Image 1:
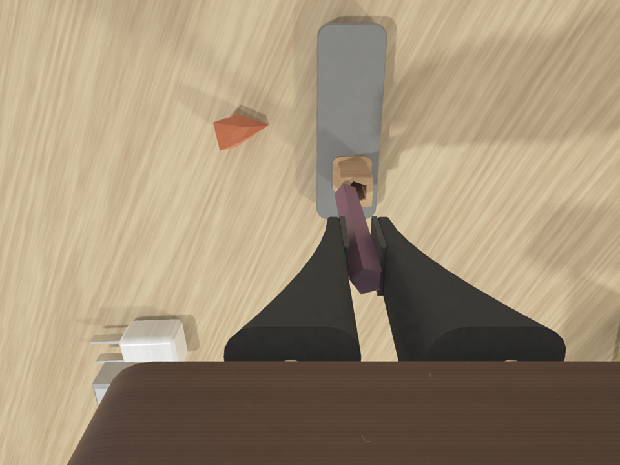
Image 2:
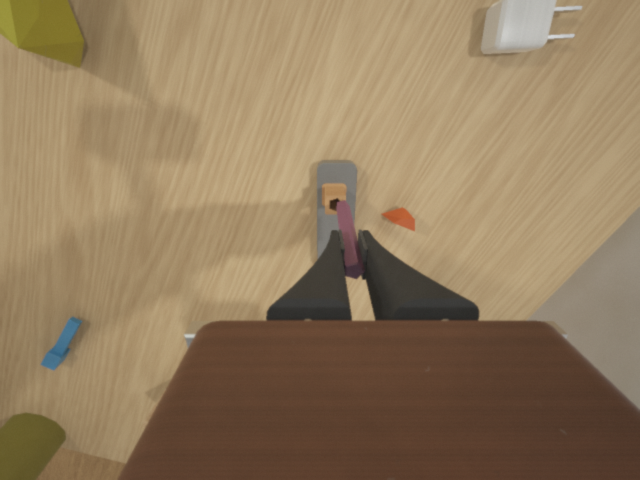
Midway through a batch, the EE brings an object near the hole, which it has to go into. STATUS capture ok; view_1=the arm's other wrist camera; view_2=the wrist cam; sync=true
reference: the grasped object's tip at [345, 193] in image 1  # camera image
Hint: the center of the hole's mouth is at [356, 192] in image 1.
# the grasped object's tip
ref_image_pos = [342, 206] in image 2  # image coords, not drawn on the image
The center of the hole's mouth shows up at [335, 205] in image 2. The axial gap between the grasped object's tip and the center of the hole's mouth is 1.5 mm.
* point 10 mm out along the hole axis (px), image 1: [358, 201]
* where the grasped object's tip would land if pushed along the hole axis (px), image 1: [345, 192]

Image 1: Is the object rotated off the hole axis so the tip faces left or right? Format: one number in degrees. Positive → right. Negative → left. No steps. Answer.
-0.9
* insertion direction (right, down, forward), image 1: [0.00, -0.42, 0.91]

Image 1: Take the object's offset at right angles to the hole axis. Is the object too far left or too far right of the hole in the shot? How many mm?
Left, 4.1 mm

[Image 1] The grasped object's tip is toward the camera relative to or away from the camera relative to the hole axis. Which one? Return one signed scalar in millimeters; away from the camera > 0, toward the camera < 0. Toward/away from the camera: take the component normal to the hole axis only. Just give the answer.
-1.2

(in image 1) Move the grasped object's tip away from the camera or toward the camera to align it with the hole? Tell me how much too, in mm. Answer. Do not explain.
away, 1.2 mm
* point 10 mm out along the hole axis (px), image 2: [336, 210]
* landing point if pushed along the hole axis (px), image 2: [342, 205]
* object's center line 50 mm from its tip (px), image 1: [358, 244]
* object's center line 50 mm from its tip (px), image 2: [349, 244]

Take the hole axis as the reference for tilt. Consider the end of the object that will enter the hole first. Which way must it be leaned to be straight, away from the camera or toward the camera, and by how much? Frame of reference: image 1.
Toward the camera, 2.6°

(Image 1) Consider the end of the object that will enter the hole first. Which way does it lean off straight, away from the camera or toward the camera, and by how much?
Away from the camera, 2.6°
